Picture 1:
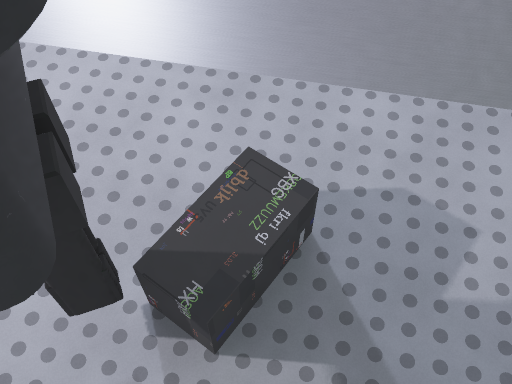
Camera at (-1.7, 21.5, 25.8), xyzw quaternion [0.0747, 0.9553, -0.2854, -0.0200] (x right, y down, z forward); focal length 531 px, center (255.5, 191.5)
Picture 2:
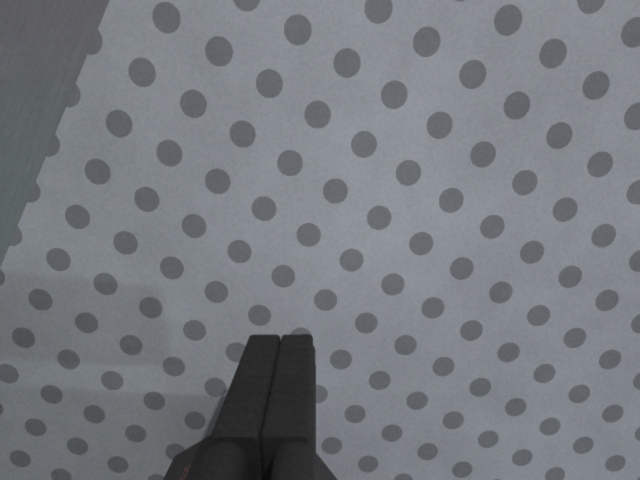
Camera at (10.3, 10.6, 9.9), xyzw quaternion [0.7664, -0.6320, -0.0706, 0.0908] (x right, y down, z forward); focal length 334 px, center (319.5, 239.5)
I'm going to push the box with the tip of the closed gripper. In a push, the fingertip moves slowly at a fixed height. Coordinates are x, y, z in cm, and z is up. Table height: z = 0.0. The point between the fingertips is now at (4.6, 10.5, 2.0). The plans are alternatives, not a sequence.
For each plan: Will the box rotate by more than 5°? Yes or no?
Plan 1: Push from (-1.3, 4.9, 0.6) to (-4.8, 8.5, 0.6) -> Yes
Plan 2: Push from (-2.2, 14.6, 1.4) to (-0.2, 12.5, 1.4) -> Yes
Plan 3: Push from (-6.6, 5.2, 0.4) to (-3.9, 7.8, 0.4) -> No
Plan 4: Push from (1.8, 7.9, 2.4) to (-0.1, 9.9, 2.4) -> Yes
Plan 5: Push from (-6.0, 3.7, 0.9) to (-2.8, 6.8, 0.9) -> Yes
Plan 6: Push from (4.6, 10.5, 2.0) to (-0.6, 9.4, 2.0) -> Yes
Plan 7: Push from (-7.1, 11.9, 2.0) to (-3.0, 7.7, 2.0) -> Yes
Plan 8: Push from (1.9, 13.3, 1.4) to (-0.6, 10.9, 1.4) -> No
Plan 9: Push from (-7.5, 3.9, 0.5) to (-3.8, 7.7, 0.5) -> No
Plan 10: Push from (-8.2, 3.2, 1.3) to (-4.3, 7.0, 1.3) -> No
